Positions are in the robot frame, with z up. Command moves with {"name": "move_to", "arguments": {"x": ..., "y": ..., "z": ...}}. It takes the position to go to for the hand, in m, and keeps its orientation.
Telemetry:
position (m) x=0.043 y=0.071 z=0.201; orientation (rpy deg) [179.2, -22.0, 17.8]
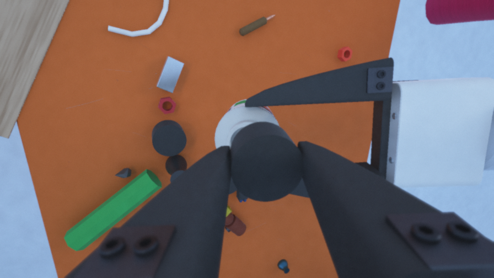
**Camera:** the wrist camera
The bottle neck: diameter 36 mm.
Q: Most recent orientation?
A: [179.2, -22.0, 17.8]
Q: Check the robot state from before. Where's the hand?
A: x=0.043 y=0.071 z=0.201
